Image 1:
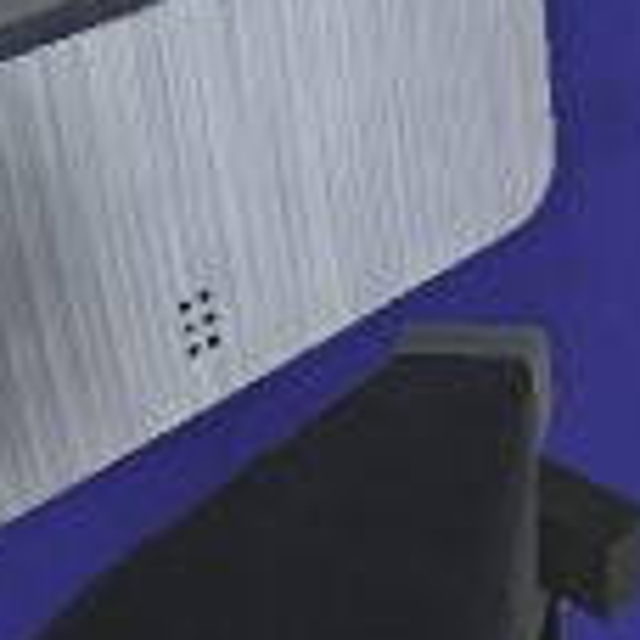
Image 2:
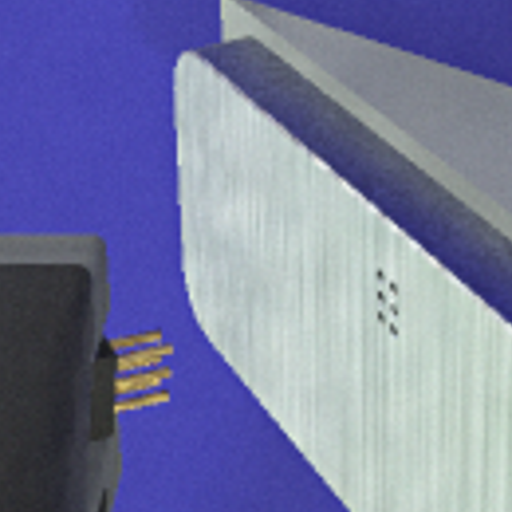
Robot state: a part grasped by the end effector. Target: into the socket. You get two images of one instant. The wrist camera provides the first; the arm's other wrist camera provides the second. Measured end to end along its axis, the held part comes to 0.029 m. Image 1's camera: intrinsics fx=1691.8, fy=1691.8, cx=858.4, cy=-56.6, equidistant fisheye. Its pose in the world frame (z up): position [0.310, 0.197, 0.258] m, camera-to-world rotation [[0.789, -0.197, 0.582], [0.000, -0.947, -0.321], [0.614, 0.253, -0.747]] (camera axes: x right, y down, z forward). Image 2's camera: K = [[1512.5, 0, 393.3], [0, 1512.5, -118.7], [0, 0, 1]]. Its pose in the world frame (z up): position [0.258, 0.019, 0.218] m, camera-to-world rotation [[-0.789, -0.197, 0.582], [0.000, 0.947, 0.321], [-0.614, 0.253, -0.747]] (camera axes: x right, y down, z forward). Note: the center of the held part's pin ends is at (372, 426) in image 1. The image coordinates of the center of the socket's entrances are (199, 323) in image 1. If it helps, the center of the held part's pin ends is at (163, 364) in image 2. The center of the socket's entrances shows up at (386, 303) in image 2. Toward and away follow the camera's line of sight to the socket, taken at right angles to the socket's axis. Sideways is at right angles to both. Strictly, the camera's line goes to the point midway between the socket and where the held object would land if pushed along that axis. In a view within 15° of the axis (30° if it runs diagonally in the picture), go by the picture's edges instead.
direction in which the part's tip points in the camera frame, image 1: [-0.86, -0.27, 0.43]
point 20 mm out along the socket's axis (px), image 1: (332, 391)
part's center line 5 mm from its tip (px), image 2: (113, 375)
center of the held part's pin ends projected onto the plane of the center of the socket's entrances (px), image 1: (204, 339)
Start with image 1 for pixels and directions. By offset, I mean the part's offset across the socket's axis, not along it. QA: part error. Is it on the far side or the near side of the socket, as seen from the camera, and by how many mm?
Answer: Far side, 2 mm
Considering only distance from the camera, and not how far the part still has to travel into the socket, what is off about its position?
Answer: It is too far from the camera
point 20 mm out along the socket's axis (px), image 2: (211, 365)
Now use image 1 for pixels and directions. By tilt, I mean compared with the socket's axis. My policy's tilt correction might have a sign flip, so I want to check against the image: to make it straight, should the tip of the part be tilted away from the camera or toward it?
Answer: The tip should be tilted away from the camera.
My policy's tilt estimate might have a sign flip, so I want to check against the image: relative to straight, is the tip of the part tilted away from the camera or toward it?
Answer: The tip is tilted toward the camera.
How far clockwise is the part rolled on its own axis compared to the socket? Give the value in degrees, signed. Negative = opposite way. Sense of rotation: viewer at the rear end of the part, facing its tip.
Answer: 0
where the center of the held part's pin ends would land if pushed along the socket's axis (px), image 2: (385, 286)
